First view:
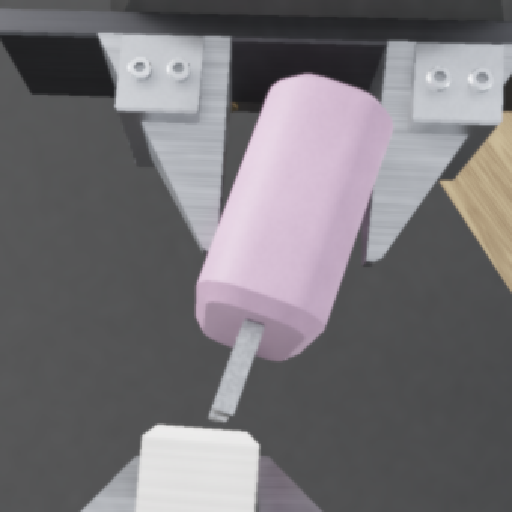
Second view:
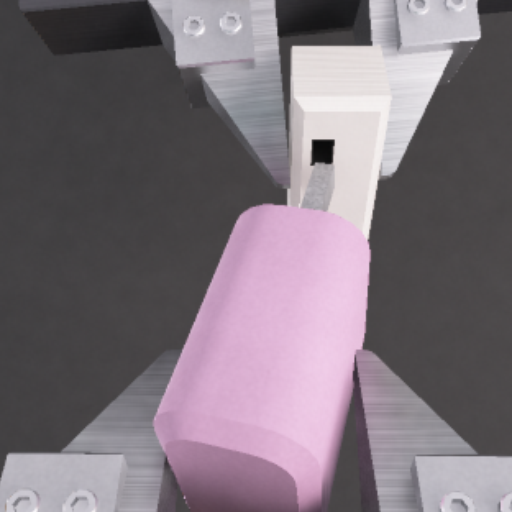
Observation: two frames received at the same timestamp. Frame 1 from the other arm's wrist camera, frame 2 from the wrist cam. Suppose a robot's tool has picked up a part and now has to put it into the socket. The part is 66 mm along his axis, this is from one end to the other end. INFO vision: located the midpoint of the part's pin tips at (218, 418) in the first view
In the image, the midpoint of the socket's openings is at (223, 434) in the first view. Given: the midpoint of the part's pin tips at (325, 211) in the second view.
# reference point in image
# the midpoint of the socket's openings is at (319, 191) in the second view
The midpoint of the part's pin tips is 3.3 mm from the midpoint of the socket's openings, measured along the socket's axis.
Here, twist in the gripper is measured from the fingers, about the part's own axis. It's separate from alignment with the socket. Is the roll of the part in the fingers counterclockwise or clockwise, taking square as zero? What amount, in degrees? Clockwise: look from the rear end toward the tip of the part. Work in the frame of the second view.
4 deg counterclockwise
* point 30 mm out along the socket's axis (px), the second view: (327, 299)
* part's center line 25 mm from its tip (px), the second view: (299, 299)
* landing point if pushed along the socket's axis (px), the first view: (217, 434)

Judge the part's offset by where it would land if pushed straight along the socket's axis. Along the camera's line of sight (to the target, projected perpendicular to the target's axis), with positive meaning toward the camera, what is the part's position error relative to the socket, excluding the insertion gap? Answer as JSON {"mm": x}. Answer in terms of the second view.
{"mm": -2.9}

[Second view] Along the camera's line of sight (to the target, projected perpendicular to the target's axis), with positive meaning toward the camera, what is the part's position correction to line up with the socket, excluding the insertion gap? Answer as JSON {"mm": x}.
{"mm": 2.9}
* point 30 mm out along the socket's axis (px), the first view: (234, 289)

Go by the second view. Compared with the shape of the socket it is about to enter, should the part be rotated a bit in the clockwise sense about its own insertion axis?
Yes

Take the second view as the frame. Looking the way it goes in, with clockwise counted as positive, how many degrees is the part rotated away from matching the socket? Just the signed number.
-4
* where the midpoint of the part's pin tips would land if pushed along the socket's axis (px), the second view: (324, 200)

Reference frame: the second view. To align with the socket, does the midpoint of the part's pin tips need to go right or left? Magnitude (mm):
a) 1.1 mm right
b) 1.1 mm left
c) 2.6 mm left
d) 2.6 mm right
b

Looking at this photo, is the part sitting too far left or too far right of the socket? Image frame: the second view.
It's sitting too far right.
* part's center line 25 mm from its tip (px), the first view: (258, 307)

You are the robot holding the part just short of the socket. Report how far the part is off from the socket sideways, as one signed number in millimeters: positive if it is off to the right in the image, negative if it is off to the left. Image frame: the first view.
-1.3 mm

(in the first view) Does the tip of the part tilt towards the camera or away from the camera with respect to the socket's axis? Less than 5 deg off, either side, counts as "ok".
ok

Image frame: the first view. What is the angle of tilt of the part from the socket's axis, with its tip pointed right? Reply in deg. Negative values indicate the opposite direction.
-15

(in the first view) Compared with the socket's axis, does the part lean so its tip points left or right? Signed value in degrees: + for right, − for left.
-15
